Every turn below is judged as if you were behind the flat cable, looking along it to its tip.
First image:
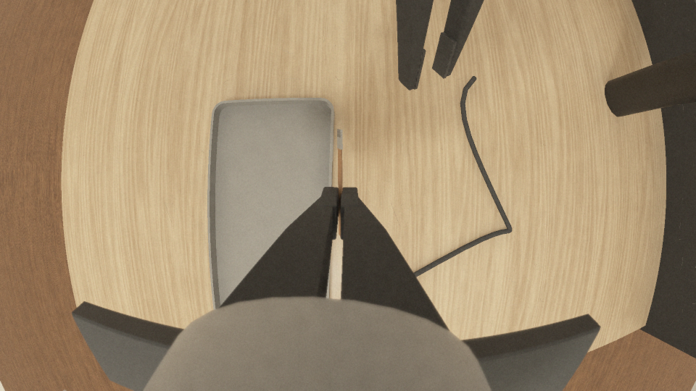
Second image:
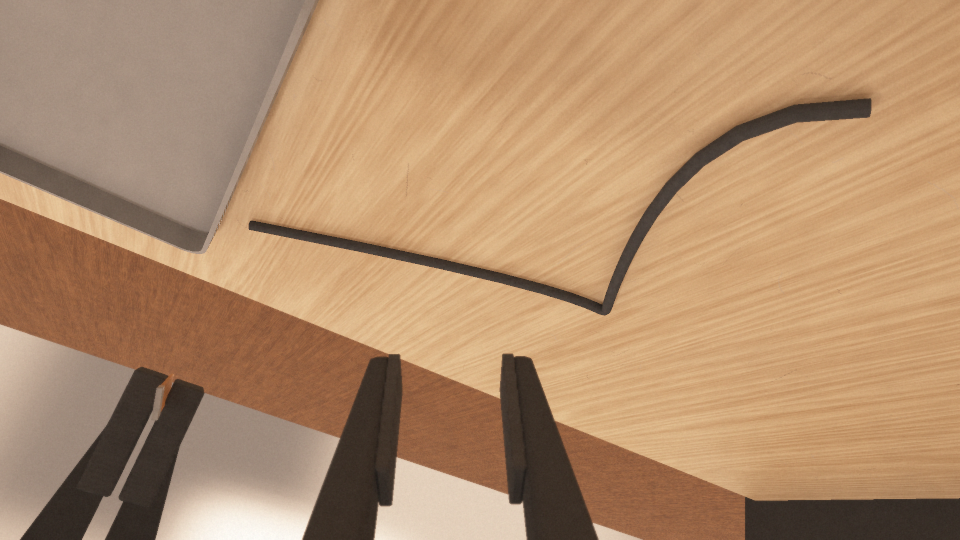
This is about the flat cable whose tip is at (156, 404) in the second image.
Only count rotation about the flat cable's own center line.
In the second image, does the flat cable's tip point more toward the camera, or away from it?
Toward
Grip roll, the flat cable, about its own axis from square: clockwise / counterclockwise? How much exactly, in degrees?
Clockwise, 16 deg
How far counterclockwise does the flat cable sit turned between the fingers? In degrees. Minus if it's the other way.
-16
